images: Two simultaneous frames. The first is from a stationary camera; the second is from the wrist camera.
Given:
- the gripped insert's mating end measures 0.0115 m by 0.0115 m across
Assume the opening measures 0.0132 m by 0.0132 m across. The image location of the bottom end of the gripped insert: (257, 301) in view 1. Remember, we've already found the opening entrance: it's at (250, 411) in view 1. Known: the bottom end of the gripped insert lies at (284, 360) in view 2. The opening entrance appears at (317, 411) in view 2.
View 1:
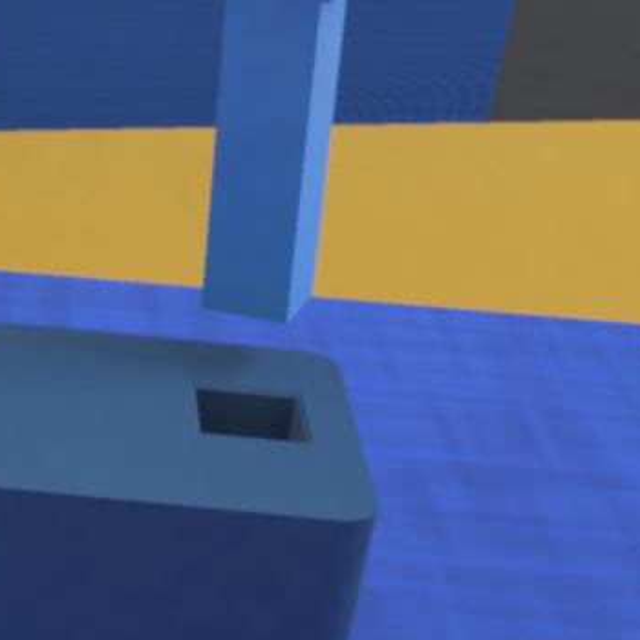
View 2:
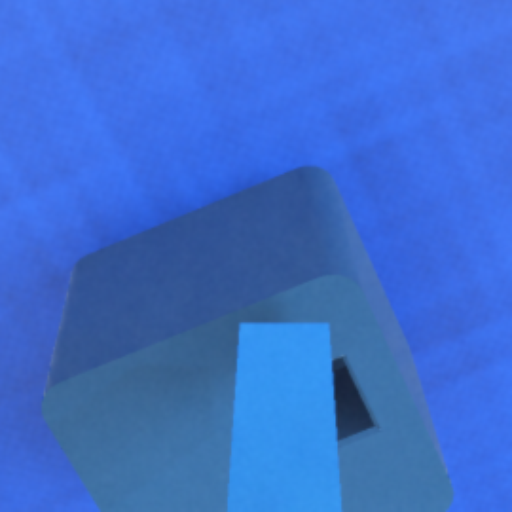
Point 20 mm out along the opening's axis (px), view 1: (276, 264)
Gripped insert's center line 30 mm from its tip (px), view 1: (279, 74)
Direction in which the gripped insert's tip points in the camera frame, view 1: [-0.01, 0.87, 0.49]
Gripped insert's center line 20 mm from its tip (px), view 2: (284, 467)
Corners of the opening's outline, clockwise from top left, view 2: (257, 393), (342, 359), (375, 429), (292, 462)
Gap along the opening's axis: 0.85 cm
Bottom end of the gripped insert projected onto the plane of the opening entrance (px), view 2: (280, 324)
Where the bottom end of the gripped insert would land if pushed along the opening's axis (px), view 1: (247, 359)

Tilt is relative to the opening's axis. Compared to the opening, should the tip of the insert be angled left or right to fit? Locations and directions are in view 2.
Left.

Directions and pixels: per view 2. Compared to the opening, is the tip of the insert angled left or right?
Right.

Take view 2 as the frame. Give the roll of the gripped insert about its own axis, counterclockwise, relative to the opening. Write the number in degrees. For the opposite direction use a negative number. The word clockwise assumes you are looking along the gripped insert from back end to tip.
-23

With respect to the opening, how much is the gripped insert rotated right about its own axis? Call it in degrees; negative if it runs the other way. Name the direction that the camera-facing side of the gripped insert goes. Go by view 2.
23

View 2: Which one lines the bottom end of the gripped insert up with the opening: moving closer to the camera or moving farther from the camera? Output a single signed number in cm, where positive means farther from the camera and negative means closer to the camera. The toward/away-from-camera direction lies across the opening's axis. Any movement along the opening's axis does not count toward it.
1.52

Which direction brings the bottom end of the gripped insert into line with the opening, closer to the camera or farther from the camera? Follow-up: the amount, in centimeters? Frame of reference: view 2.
Farther, 1.52 cm

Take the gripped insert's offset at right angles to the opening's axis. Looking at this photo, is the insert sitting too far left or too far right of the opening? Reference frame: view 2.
It's sitting too far left.

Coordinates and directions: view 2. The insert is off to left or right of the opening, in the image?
Left

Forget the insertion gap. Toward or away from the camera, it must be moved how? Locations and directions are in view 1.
Toward the camera
